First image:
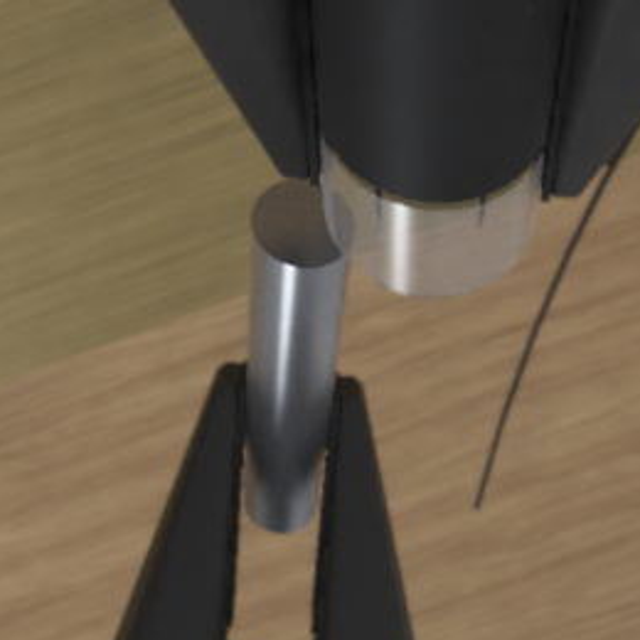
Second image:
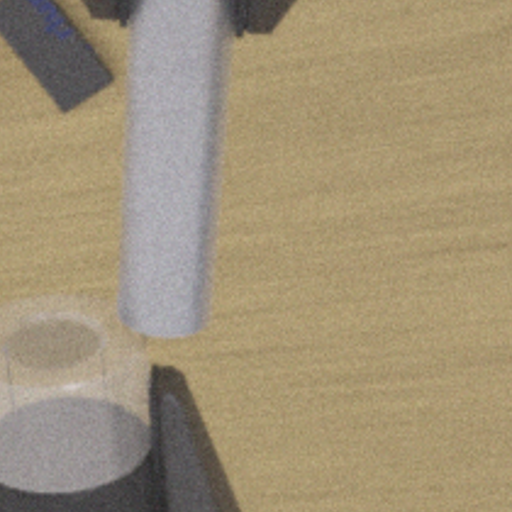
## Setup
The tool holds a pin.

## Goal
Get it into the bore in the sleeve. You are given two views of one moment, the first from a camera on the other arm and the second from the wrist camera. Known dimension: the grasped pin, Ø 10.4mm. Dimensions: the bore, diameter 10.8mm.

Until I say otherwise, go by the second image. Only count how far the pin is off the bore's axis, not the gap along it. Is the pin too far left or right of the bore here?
right
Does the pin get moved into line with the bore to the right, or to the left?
left
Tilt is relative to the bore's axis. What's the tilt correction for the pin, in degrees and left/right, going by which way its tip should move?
6° right
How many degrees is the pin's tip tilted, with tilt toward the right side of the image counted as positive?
-6°
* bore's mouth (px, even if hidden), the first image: [430, 208]
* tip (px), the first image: [303, 223]
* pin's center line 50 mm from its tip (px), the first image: [284, 455]
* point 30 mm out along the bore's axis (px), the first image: [424, 369]
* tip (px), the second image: [164, 313]
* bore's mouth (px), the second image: [52, 338]
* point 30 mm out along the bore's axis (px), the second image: [23, 76]
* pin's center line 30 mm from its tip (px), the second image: [180, 45]
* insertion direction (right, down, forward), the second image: [0.00, 0.80, 0.60]
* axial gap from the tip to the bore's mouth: 3 mm
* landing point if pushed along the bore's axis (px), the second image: [165, 338]
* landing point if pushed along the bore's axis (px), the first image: [301, 203]
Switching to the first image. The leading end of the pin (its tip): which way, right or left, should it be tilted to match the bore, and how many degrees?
Left, 6°
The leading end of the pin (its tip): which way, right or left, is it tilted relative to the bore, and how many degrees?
Right, 6°
